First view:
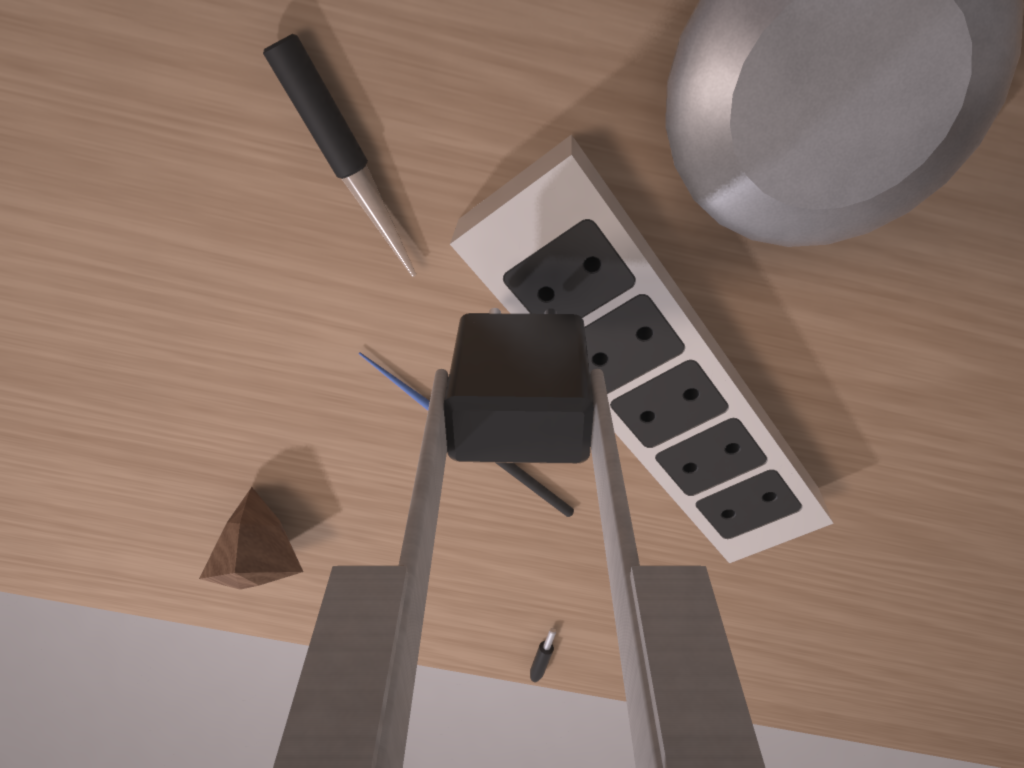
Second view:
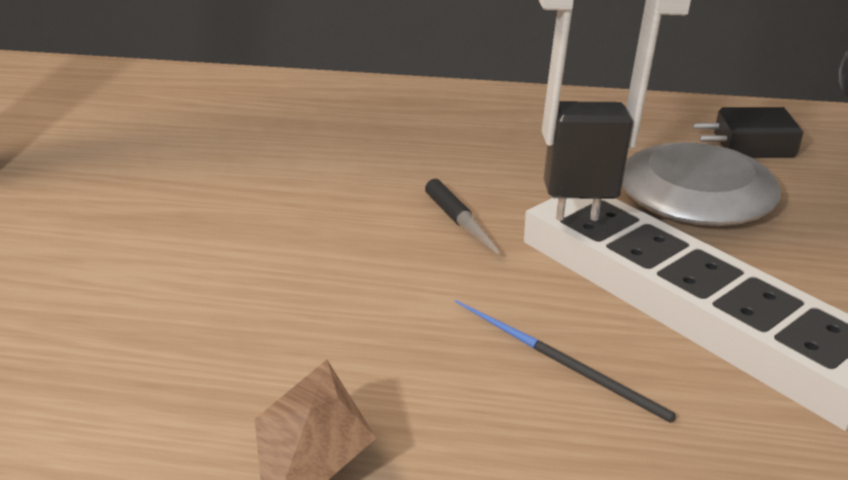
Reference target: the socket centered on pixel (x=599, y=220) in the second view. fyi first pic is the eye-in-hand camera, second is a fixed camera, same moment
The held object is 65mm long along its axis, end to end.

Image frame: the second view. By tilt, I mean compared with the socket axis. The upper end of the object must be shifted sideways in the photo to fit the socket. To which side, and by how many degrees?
Left, 2°
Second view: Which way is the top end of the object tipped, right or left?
It's tipped right.
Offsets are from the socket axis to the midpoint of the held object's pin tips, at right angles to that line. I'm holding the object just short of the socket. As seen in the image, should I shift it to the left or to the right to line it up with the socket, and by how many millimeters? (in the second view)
To the right, 12.5 mm
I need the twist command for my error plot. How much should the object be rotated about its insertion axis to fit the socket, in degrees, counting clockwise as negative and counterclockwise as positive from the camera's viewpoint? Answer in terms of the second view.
38°
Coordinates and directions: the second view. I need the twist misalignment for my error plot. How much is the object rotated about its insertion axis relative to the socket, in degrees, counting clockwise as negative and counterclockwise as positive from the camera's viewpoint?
-38°
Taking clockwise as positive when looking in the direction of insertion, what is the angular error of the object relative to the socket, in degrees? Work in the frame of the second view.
38°
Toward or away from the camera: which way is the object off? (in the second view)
Toward the camera
